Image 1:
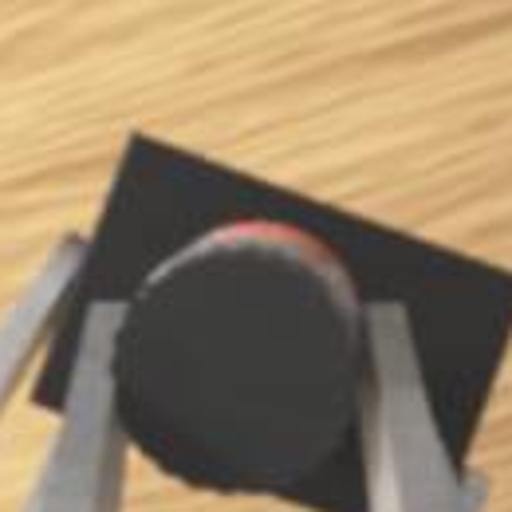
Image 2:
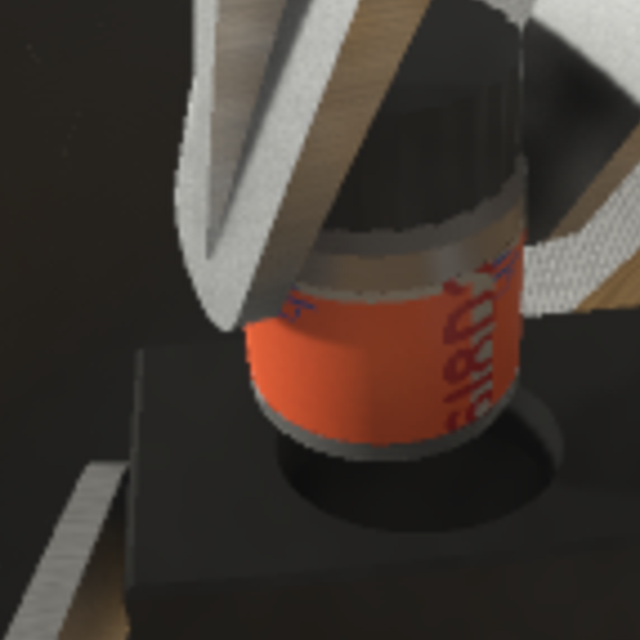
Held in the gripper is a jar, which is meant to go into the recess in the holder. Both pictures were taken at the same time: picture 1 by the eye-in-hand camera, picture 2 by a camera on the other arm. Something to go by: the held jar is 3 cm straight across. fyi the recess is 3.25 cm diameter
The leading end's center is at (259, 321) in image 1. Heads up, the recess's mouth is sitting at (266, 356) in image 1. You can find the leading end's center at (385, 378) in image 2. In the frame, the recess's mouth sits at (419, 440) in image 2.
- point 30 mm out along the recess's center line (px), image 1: (271, 369)
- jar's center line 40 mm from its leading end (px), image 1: (234, 373)
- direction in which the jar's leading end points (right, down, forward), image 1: [0.10, 0.04, 0.99]
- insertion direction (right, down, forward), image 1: [0.01, 0.16, 0.99]
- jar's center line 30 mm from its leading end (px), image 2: (376, 152)
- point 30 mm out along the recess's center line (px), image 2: (418, 198)
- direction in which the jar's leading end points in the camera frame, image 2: [0.00, 0.82, 0.58]
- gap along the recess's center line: 5.5 mm
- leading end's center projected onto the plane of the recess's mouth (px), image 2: (386, 418)
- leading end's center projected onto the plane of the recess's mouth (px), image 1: (259, 320)

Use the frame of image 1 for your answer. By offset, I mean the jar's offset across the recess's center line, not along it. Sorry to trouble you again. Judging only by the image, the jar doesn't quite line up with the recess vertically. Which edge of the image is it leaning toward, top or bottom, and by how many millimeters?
Top, 5.7 mm

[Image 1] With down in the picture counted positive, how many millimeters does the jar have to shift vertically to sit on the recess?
5.7 mm

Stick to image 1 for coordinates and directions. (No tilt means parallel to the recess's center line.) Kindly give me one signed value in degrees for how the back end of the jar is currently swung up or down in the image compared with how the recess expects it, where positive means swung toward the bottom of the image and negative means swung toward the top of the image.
+7°

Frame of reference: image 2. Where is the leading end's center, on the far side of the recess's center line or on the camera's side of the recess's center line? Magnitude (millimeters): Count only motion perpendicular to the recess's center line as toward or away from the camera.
far side, 4.4 mm

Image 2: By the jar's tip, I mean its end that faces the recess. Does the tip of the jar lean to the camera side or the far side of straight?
It leans to the far side, by 9°.

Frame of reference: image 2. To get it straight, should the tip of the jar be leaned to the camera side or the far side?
Lean it 9° to the camera side.
